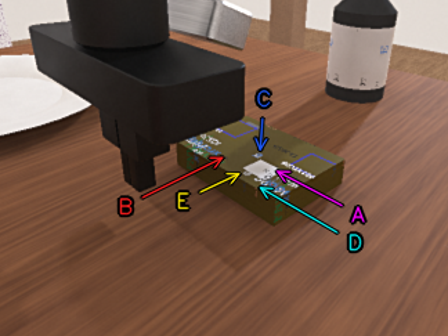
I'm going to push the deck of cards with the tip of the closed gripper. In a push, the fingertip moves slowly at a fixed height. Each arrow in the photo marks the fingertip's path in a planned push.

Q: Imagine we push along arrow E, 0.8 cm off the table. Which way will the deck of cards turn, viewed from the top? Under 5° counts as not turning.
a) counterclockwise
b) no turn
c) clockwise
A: b

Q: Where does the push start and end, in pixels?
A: From (200, 192) to (238, 173)
